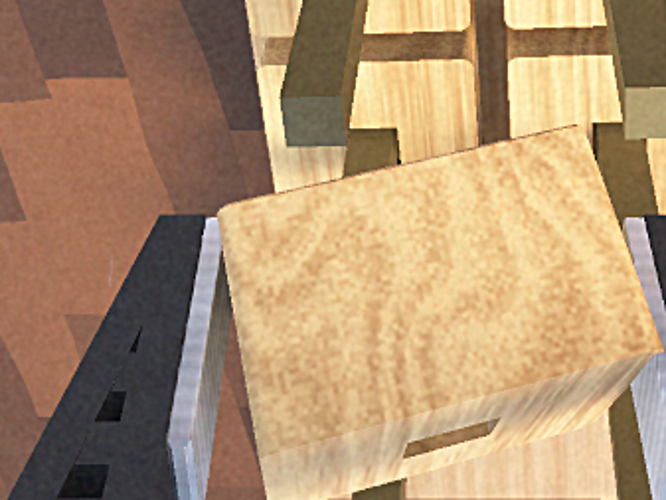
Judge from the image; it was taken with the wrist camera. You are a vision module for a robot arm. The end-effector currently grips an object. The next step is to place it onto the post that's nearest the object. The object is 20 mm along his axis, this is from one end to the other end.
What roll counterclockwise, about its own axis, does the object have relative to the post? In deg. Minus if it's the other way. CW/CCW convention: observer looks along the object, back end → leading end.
-5
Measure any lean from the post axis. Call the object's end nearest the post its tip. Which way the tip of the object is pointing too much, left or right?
It points too much to the left.
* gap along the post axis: 19.0 mm
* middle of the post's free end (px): (313, 122)
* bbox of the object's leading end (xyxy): [214, 120, 586, 311]
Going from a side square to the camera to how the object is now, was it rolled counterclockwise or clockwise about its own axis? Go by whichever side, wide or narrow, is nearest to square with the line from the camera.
clockwise
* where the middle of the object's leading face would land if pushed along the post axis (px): (406, 102)
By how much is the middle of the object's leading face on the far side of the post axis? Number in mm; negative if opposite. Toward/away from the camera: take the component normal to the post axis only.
-4.5
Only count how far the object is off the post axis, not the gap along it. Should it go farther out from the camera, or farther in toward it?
Farther out from the camera, 4.5 mm.
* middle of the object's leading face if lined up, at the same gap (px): (289, 244)
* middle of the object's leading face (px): (395, 224)
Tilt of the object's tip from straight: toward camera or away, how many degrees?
Toward, 28°
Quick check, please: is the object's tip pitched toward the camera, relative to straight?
Yes
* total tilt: 35°
